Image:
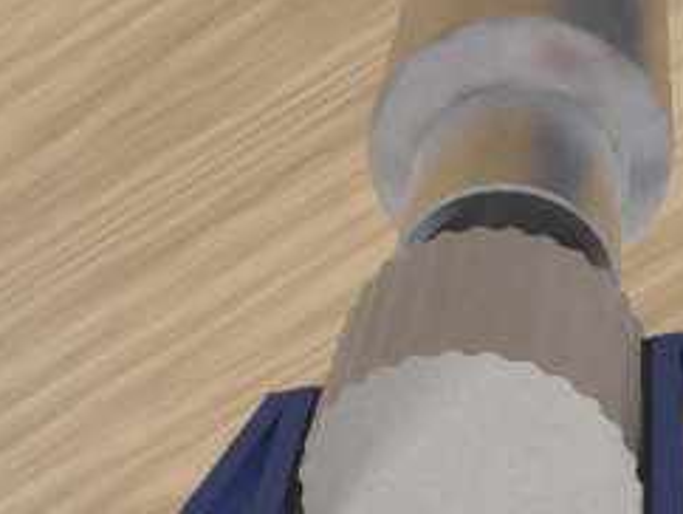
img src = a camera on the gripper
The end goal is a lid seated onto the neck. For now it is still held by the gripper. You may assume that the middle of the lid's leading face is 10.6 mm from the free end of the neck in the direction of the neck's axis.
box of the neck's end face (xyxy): [394, 190, 615, 381]
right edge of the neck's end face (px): (614, 299)
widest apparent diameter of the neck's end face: 222 px
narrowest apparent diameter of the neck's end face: 190 px
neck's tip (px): (504, 288)

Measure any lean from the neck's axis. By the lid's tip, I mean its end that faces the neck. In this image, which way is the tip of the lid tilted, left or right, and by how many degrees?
Right, 2 degrees
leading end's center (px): (495, 362)
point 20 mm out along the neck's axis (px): (487, 435)
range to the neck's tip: 16.1 cm
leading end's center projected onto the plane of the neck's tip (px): (503, 288)
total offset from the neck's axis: 0.01 cm
